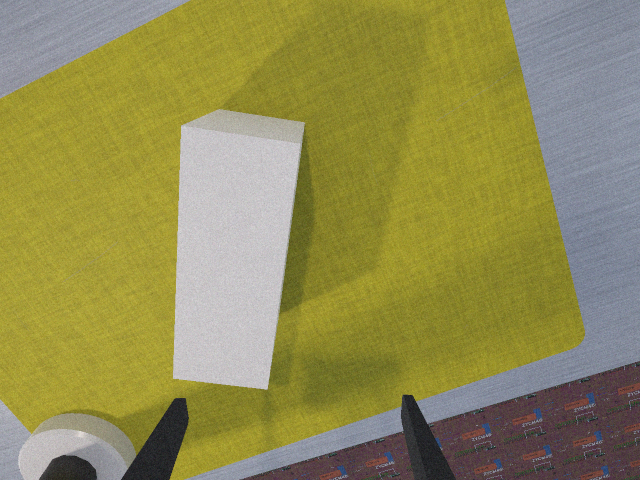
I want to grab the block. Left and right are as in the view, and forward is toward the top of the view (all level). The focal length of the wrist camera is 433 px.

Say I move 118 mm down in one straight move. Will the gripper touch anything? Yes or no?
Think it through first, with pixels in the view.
Path of the gripper's tip: (294, 406) to (303, 268)
Height above the table: 158 mm to 40 mm
After 76 mm, a finger hits the block at (227, 311).
Answer: Yes
